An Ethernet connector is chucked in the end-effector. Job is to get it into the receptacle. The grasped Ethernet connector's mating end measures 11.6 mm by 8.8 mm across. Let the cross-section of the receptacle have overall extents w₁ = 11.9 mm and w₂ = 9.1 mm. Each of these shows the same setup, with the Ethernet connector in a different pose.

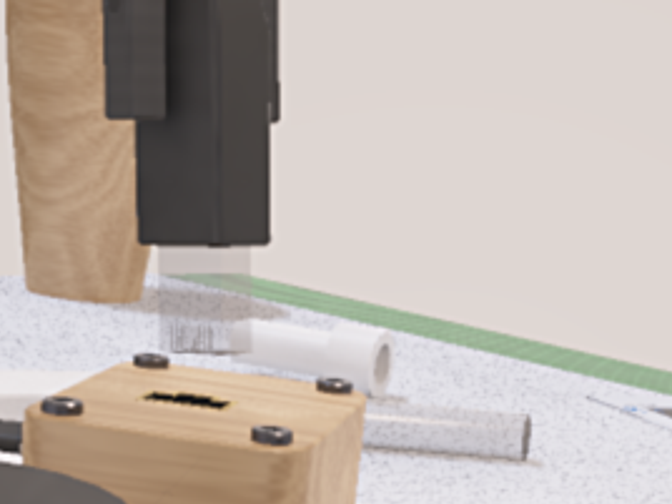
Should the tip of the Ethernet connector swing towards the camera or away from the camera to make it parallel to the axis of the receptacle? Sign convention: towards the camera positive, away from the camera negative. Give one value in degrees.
-5.0
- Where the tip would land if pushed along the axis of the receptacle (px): (201, 407)

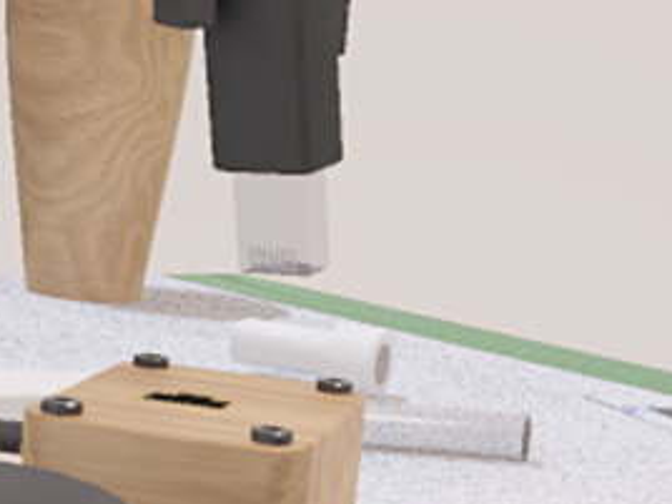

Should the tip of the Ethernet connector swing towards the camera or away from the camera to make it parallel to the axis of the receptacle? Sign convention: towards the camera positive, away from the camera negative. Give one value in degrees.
5.4
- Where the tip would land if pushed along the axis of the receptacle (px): (272, 402)

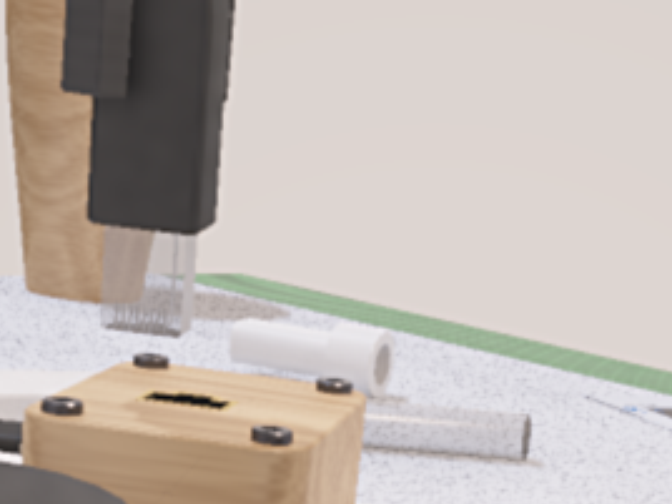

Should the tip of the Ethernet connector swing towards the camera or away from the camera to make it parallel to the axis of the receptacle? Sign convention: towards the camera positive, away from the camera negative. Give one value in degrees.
3.3
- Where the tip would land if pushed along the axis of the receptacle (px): (140, 401)

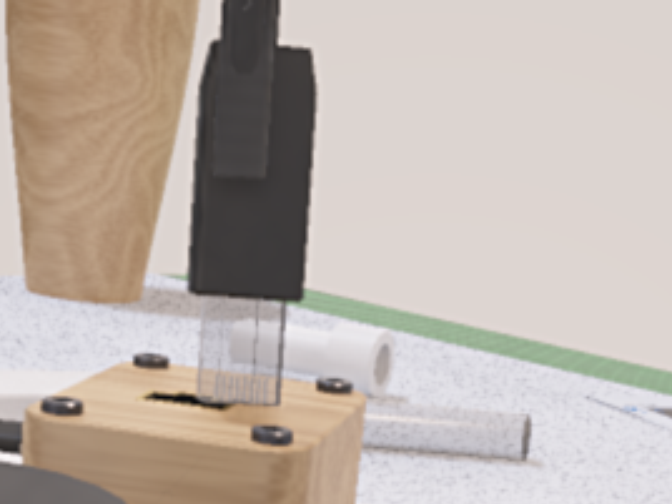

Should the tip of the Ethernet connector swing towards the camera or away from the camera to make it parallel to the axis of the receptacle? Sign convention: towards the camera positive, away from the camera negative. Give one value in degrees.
-6.8
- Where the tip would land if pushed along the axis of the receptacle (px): (237, 408)

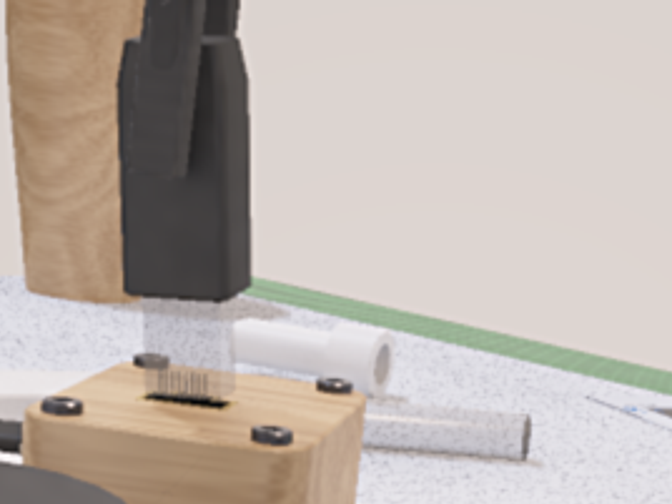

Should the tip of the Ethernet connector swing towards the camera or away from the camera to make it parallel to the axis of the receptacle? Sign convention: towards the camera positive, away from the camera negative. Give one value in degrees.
4.4
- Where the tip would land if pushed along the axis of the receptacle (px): (190, 399)

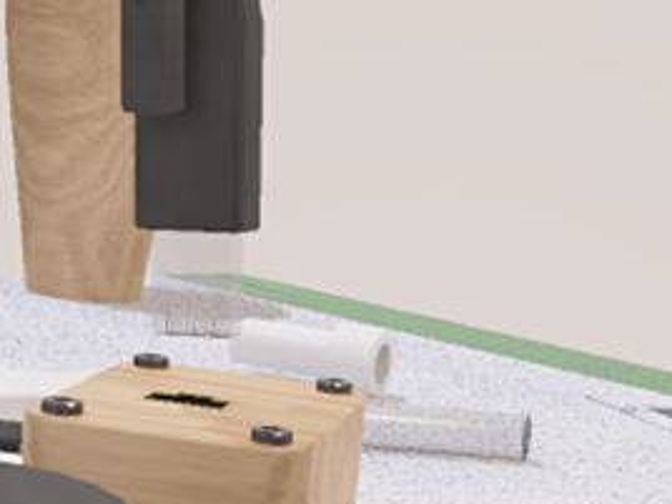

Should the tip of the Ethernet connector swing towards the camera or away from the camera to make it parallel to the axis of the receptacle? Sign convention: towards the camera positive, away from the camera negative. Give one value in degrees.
-3.6
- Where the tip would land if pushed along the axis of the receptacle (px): (191, 397)

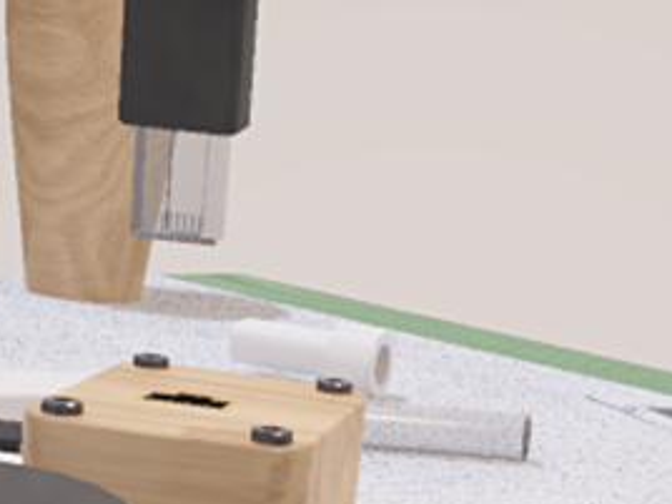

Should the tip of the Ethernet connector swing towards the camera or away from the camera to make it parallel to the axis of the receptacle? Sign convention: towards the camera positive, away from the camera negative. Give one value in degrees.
3.5
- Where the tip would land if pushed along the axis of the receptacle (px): (163, 416)

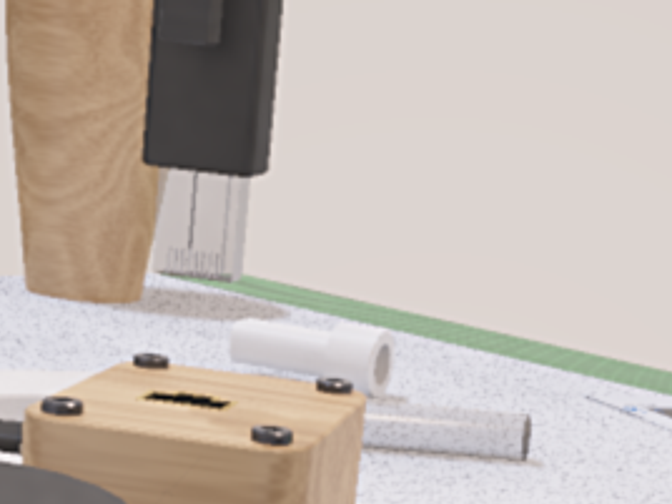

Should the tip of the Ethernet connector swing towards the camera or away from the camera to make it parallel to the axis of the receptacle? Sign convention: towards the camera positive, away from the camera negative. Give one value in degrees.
0.0
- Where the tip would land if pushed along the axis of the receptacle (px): (187, 400)
